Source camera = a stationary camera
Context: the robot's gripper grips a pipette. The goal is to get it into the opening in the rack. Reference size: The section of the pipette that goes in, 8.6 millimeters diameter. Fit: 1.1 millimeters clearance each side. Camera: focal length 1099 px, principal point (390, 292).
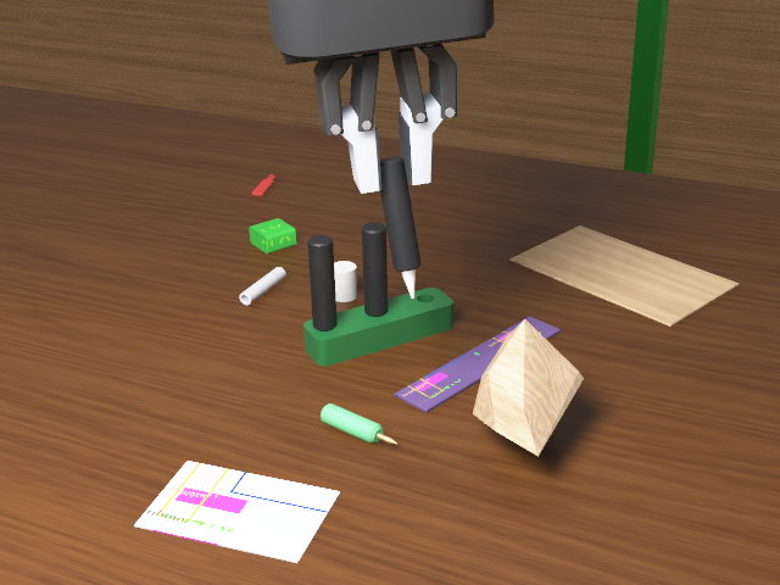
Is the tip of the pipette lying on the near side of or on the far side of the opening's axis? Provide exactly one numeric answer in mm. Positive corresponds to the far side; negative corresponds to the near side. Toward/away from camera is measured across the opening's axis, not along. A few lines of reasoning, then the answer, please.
Lower end at (413, 297), opening at (425, 298)
Gap along the axis ≈ 54.2 mm
Pushed straight in, it lands at (414, 384)
Its miss has a component of 85.9 px to the near side
Scale that way ≈ 0.86 px/mm
Offset = 85.9 / 0.86 = 99.9 mm
Answer: -99.9
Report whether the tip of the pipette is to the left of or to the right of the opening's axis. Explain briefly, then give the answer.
Lower end at (413, 297), opening at (425, 298)
Gap along the axis ≈ 54.2 mm
Pushed straight in, it lands at (414, 384)
Its miss has a component of 12.2 px left
Scale that way ≈ 1.7 px/mm
Offset = 12.2 / 1.7 = 7.2 mm
Answer: left
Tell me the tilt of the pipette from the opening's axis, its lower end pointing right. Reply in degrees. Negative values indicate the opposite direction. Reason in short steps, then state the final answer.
Lower end at (413, 297)
50 mm back along its center line: (397, 205)
If it were straight, that would be at (411, 210)
The difference has a component of 14.9 px left
At about 1.97 px/mm, that's 14.9 / 1.97 = 7.6 mm
Its back end leans asin(7.6 / 50) = 9° that way, so its lower end points right
Answer: 9
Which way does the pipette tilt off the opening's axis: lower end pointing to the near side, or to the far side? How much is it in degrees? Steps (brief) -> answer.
If it were straight, the pipette would be seen about 62° from end-on
It's seen about 73° from end-on
Its back end leans 73 - 62 = 11° to the far side, so its lower end points to the near side
Answer: near side, 11 degrees
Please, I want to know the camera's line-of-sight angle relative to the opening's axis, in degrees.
62 degrees
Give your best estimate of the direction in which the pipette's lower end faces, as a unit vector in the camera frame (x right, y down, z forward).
[0.17, 0.94, 0.28]
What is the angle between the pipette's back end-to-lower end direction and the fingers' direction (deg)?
16 degrees
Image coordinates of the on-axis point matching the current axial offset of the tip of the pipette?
(424, 219)
